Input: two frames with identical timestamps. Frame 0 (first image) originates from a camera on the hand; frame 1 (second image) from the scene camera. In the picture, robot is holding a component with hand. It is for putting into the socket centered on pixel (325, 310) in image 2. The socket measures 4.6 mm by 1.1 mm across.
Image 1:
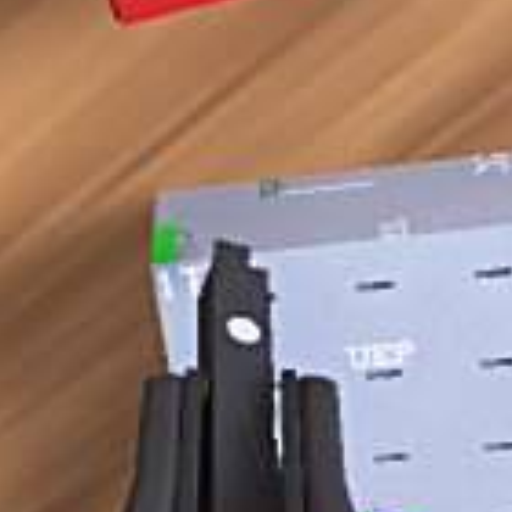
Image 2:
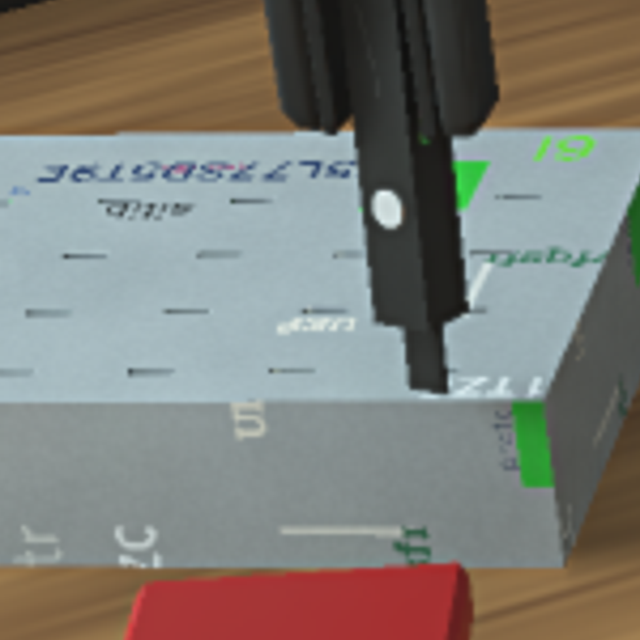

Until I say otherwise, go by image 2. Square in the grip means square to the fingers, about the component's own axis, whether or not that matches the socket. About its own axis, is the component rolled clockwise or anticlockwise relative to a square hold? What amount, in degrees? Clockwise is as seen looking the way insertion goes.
Unclear from this view: probably between 31.0° clockwise and 2.0° clockwise. I'd look again from closer, or from another side.

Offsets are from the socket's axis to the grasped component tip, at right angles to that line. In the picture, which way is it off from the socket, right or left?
right

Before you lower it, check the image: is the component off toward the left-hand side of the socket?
No

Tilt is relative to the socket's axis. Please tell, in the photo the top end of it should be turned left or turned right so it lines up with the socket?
left

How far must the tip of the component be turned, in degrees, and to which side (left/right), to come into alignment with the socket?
1.9 degrees, right

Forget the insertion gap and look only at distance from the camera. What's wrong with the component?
Too close to the camera.

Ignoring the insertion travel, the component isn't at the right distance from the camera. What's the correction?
Move it farther from the camera.

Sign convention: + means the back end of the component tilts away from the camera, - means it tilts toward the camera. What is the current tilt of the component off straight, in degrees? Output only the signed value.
+7.1

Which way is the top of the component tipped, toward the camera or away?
away

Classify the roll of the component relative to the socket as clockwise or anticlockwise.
clockwise
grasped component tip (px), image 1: [231, 245]
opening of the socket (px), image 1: [382, 375]
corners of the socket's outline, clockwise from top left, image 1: [363, 373], [400, 369], [401, 376], [364, 380]
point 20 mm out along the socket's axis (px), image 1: [394, 474]
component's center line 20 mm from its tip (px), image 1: [234, 359]
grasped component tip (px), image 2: [429, 391]
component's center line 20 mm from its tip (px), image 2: [408, 186]
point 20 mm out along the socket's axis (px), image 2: [297, 124]
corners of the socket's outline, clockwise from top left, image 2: [303, 308], [349, 308], [346, 313], [301, 313]
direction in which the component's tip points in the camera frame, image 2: [0.07, 0.92, 0.38]
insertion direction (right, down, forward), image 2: [0.09, 0.87, 0.49]
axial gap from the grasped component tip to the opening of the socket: 3 mm
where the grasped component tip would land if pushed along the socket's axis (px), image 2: [432, 414]
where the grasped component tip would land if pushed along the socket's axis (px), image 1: [232, 234]

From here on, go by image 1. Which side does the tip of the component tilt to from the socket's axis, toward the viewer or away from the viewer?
toward

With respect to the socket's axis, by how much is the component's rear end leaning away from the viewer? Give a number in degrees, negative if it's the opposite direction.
7.4
